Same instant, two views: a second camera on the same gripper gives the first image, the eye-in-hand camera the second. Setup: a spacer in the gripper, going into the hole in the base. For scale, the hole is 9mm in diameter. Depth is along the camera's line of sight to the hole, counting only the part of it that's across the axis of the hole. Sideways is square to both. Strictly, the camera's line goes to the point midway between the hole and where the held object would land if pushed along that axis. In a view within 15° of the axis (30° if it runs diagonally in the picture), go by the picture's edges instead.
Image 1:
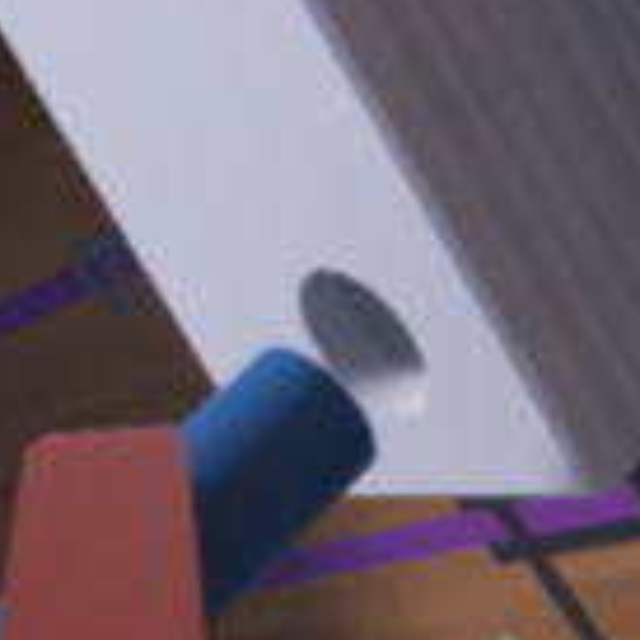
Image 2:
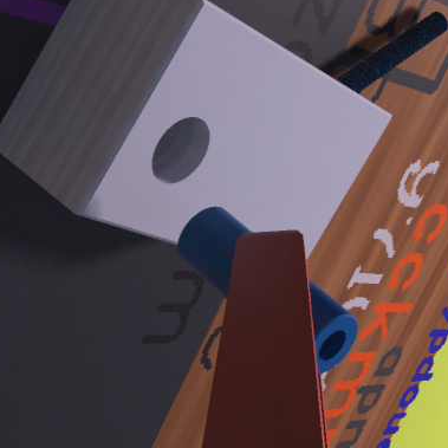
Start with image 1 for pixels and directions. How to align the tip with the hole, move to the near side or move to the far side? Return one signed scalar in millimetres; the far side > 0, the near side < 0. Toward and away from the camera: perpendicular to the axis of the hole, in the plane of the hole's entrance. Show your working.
Image 1: tip at (314, 411), hole at (362, 341)
Image 2: tip at (204, 234), hole at (181, 150)
Let g be the gap along the axis, d the offset away from image 1's camera, and s the offset downward in image 1
s ≈ 1.0 mm
In image 1 it looks 3.9 mm out along the axis: 0.87 g + 0.49 d = 3.9
In image 2 it looks 6.5 mm across the axis (down is positive): -0.89 d + 0.46 s = 6.5
Solving: g = 8.3 mm, d = -6.8 mm
Answer: 6.8
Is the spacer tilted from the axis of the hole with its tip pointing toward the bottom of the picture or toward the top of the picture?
up
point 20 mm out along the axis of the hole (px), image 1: (85, 576)
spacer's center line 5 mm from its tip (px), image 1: (247, 476)
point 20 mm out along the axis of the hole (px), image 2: (298, 232)
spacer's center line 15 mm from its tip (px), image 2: (286, 306)
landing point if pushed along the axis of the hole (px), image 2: (159, 201)
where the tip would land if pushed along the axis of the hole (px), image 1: (427, 314)
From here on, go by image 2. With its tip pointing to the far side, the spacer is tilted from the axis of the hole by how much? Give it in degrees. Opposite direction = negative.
2
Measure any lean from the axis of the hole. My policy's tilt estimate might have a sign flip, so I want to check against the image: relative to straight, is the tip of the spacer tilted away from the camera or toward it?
The tip is tilted away from the camera.
